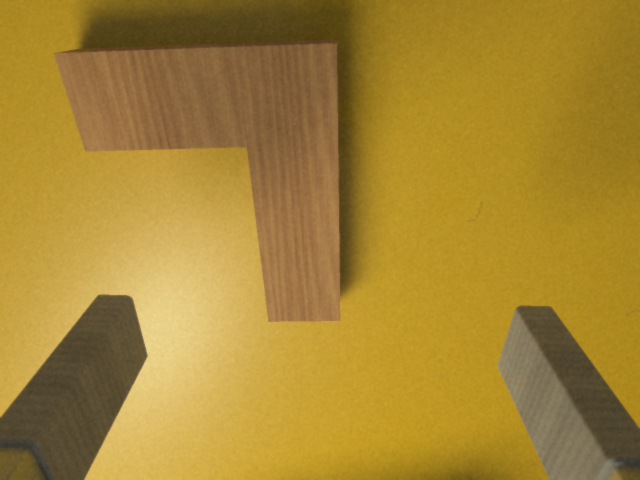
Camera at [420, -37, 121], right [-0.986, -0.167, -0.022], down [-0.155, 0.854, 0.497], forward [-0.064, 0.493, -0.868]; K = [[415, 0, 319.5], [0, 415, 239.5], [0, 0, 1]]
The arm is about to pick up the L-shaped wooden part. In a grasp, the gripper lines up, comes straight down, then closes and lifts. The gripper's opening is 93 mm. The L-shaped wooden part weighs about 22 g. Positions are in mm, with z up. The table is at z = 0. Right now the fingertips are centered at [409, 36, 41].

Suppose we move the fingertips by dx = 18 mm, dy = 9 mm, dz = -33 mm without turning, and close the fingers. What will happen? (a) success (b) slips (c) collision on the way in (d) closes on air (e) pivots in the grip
a

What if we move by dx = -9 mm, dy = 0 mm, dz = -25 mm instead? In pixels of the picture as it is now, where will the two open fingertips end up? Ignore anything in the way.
[203, 276] and [503, 283]

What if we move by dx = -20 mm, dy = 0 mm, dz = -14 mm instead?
[229, 304] and [553, 313]

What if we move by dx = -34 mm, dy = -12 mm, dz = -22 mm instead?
[286, 261] and [605, 269]

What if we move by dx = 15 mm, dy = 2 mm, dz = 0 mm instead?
[80, 325] and [443, 335]

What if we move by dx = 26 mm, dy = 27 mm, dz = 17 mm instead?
[16, 437] and [389, 449]

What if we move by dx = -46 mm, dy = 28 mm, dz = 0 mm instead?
[302, 419] and [617, 429]
